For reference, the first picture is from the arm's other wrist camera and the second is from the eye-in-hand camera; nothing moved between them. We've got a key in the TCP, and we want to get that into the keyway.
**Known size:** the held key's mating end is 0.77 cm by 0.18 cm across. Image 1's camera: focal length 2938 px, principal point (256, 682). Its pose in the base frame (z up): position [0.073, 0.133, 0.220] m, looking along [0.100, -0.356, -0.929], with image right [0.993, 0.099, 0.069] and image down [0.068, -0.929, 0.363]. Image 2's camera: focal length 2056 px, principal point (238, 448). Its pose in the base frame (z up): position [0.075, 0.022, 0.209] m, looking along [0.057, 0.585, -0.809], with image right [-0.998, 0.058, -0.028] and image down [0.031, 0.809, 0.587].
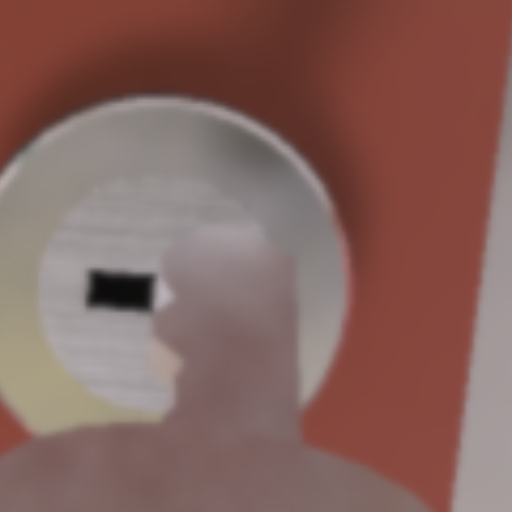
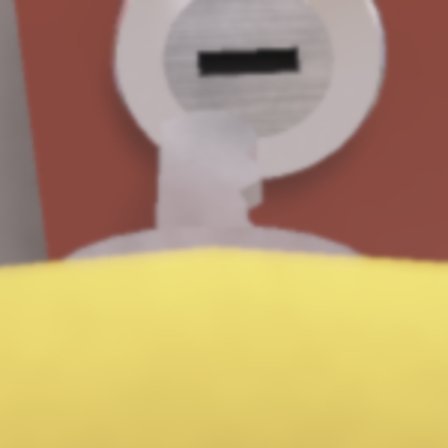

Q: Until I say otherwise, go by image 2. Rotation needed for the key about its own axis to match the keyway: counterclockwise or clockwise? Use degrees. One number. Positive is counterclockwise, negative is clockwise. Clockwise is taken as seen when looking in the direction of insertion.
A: 3
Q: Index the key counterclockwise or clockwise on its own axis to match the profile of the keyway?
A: Counterclockwise
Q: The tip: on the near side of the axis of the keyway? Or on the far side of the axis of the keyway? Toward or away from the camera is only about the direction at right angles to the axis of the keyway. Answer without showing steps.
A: Far side
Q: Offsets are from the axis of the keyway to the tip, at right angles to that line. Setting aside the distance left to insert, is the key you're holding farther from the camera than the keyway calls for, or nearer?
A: Farther
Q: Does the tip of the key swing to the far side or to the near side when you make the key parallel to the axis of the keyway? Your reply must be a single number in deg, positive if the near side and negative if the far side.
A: 9
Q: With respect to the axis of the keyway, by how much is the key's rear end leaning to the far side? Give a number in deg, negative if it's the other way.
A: -9
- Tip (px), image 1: (223, 243)
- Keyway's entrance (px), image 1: (158, 294)
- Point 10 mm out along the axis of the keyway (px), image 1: (166, 339)
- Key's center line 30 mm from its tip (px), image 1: (217, 480)
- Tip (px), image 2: (210, 121)
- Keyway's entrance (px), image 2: (248, 61)
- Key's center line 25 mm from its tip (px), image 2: (212, 233)
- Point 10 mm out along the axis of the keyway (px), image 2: (245, 118)
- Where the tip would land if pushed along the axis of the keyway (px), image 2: (212, 106)
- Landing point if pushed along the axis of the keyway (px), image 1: (221, 232)
